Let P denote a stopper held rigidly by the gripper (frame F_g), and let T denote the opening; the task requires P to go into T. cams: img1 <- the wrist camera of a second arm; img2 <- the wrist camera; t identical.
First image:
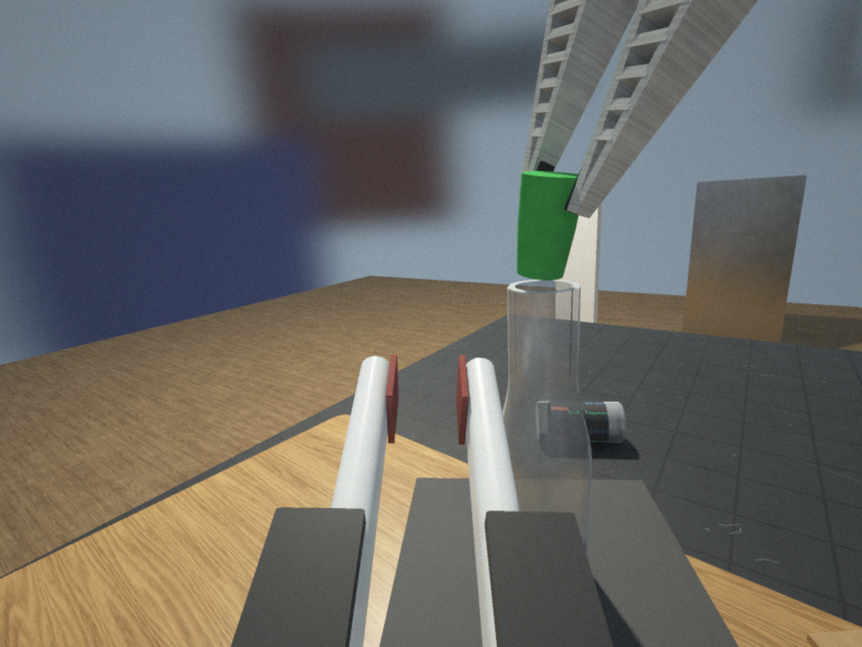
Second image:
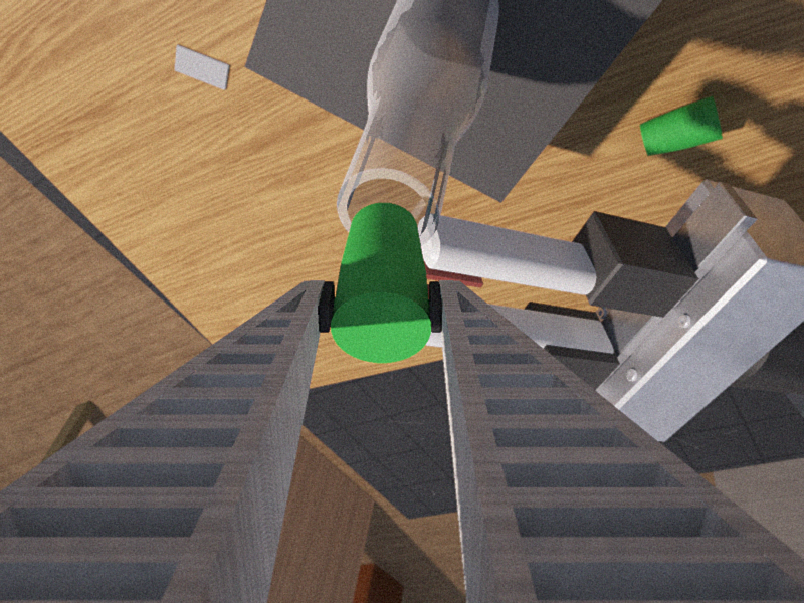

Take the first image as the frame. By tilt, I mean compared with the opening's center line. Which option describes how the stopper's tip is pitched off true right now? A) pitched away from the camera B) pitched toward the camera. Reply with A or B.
A
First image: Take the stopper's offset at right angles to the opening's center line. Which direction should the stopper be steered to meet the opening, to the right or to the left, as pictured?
It should be steered to the right.
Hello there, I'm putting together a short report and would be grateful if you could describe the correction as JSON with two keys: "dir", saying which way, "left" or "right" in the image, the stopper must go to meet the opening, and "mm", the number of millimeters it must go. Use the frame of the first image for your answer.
{"dir": "right", "mm": 1}
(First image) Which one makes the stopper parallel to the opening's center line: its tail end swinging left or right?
left
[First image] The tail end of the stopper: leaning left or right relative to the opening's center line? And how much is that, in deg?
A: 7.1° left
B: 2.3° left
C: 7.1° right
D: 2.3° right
C
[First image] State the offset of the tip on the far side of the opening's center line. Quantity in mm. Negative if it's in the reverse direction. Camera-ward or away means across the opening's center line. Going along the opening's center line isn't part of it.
-1
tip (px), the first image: [539, 273]
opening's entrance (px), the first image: [543, 285]
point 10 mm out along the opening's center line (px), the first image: [543, 260]
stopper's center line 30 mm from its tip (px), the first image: [550, 193]
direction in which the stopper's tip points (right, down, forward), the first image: [-0.03, 0.91, 0.41]
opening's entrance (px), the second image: [387, 213]
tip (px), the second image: [384, 230]
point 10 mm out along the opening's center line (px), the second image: [380, 236]
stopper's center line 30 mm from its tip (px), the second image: [381, 308]
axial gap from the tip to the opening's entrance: 5 mm
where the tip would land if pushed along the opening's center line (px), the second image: [387, 218]
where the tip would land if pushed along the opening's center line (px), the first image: [539, 286]
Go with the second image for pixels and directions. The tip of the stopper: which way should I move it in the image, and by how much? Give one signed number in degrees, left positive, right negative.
-8.9°
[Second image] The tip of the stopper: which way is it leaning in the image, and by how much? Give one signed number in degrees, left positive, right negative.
8.9°
